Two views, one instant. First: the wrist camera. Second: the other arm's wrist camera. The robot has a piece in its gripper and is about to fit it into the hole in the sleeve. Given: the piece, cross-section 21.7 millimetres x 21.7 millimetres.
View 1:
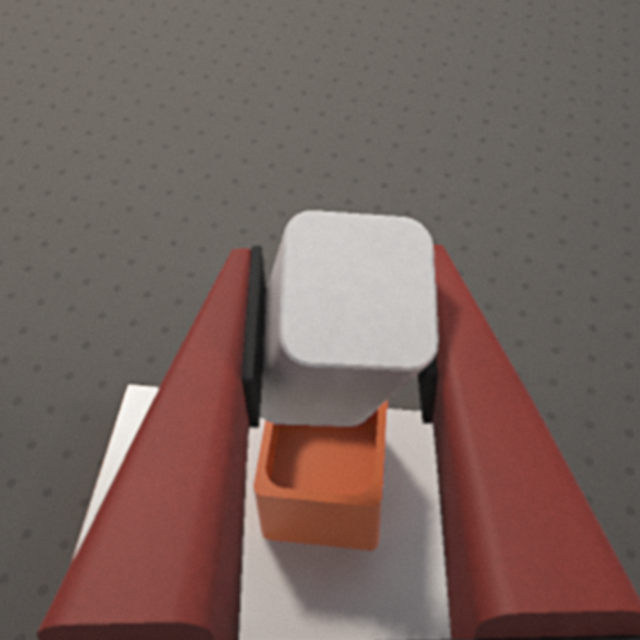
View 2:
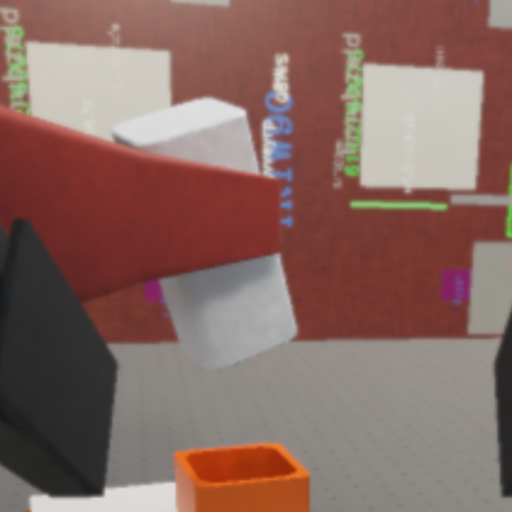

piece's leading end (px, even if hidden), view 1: (313, 362)
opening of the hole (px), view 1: (323, 437)
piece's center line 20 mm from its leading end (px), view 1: (330, 335)
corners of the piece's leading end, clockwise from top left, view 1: (260, 303), (368, 309), (369, 424), (253, 420)
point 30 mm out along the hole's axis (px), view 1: (319, 358)
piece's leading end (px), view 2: (237, 337)
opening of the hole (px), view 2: (240, 463)
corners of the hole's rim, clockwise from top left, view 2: (181, 453), (273, 445), (302, 474), (202, 484)
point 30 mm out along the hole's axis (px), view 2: (239, 331)
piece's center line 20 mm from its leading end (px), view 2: (213, 251)
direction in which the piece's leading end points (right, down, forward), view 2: [0.16, 0.81, 0.56]
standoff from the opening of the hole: 28.4 mm
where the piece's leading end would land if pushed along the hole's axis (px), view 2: (239, 462)
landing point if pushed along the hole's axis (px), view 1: (317, 437)
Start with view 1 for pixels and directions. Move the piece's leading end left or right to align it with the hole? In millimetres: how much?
1.2 mm right
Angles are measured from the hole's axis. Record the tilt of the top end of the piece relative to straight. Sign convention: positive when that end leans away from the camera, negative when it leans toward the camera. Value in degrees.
-19°
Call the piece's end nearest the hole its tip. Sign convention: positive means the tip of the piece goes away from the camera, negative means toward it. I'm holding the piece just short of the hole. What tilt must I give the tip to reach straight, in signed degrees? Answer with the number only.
-19
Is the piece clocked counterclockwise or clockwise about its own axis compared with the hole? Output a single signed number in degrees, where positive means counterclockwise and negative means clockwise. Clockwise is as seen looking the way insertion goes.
7
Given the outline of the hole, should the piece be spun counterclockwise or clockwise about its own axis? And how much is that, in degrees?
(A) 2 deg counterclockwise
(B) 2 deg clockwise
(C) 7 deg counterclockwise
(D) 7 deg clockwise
D
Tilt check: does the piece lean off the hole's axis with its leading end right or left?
left
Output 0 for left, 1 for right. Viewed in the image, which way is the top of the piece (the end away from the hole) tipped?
1
